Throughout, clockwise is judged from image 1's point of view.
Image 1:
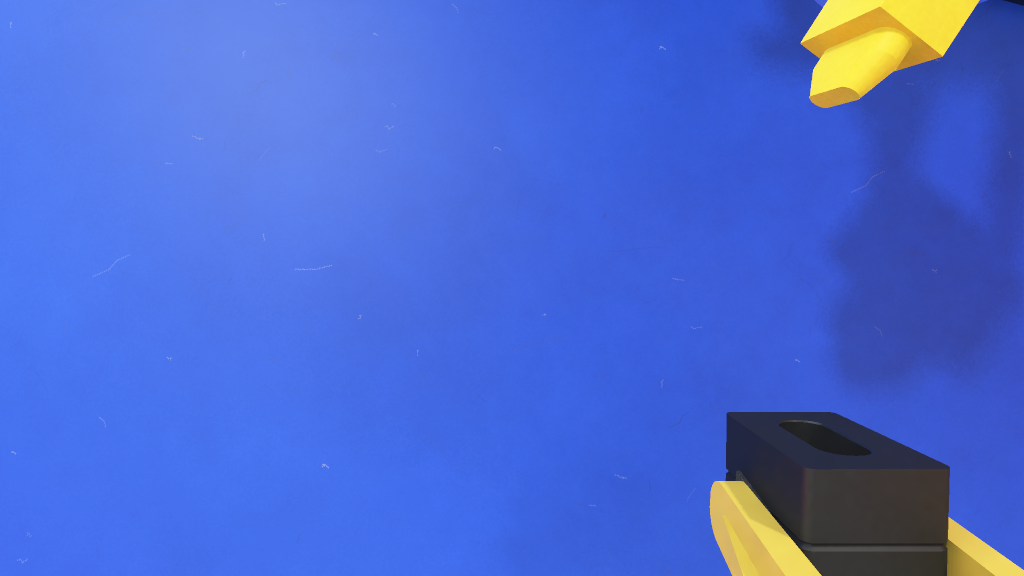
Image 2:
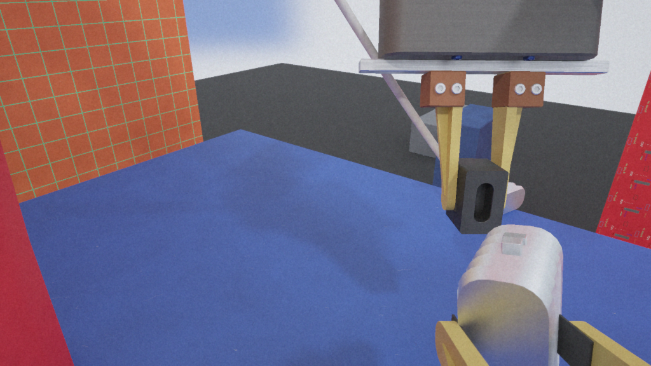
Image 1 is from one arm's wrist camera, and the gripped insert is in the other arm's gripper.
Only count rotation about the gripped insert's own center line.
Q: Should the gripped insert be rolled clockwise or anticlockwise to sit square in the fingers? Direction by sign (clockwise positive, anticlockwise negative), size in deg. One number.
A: -7

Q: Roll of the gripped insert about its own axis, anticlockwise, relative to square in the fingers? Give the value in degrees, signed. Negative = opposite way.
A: -7
